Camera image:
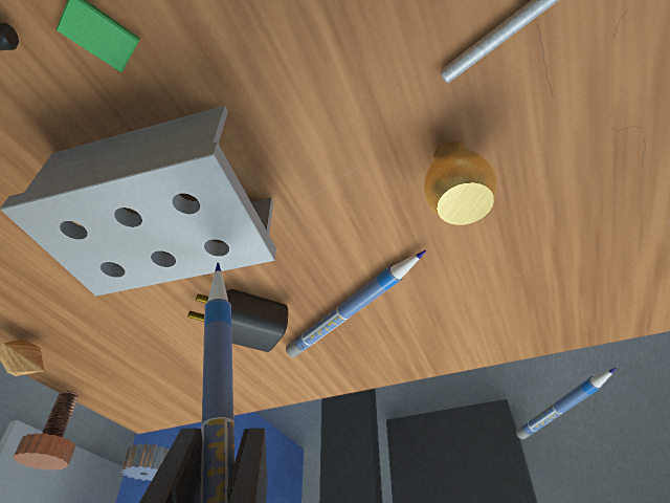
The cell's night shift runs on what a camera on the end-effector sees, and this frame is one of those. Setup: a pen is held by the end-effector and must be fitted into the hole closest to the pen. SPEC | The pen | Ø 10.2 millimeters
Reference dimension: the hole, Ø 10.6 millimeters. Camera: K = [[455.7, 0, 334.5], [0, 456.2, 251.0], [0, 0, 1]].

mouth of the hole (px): [216, 248]
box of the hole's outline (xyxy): [204, 239, 229, 256]
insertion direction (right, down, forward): [0.00, -0.73, 0.68]
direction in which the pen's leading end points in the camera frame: [-0.17, -0.73, 0.67]
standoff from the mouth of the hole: 4 mm
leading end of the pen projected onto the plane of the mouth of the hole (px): [219, 256]
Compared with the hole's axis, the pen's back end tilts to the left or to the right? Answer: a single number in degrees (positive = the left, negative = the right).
-9.4
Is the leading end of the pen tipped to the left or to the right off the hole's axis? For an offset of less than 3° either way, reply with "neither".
left
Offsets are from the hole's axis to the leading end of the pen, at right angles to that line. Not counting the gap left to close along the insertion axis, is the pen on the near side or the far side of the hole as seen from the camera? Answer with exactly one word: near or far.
far
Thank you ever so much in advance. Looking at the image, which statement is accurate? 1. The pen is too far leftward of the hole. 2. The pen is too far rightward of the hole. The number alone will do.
2
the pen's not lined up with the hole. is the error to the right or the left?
to the right
